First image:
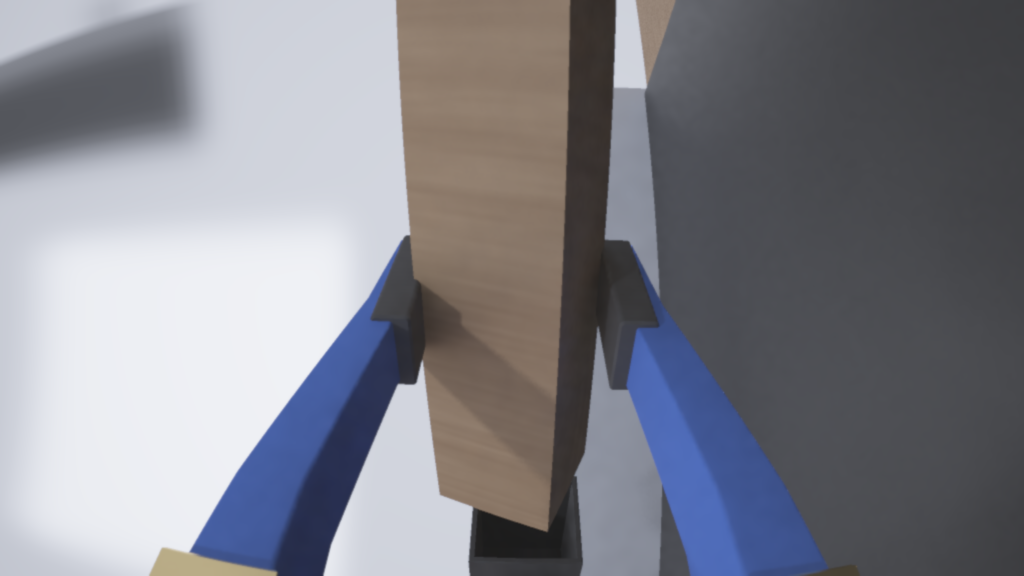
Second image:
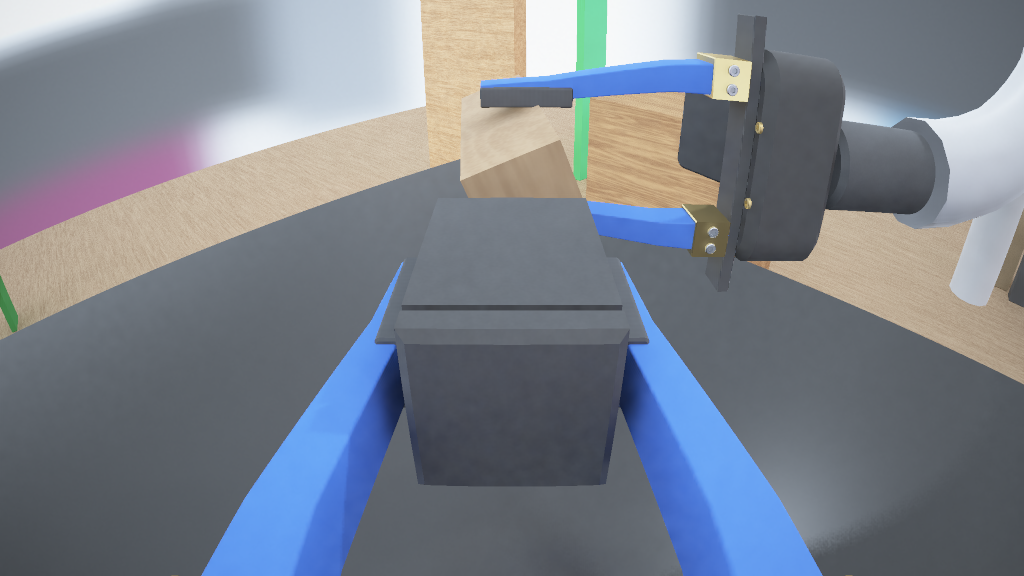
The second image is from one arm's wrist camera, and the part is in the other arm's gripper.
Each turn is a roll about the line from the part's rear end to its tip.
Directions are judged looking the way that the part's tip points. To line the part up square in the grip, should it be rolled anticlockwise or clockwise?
anticlockwise
